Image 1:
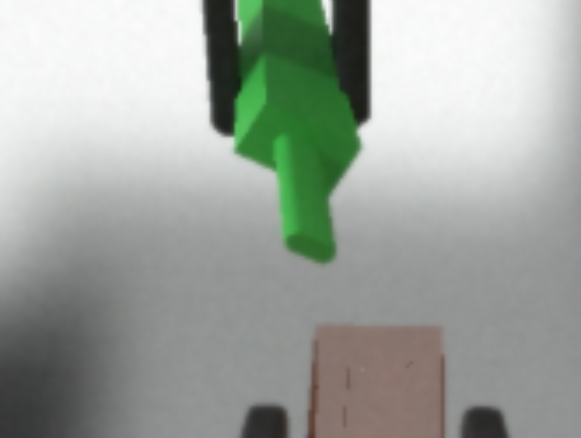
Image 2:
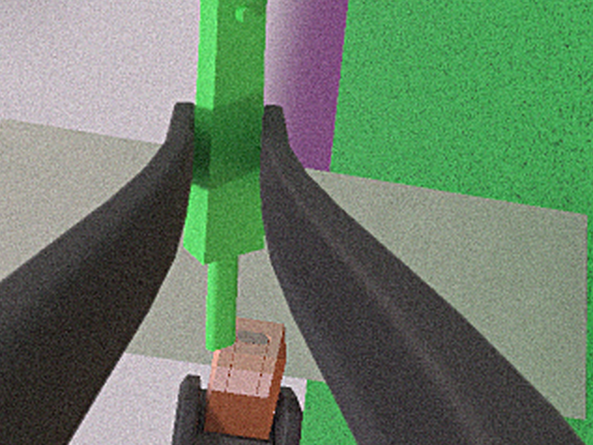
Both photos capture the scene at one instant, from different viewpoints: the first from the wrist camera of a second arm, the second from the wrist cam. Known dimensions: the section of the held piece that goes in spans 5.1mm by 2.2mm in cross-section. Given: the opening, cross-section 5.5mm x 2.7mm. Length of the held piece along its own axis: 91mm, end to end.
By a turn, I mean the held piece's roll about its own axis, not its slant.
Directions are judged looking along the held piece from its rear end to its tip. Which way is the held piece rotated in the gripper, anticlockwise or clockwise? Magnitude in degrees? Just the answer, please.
32° anticlockwise

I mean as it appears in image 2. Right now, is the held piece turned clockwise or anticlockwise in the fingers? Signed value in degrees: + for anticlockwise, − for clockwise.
32

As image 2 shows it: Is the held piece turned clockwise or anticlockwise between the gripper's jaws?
anticlockwise

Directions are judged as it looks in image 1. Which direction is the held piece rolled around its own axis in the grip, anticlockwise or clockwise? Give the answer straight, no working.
clockwise
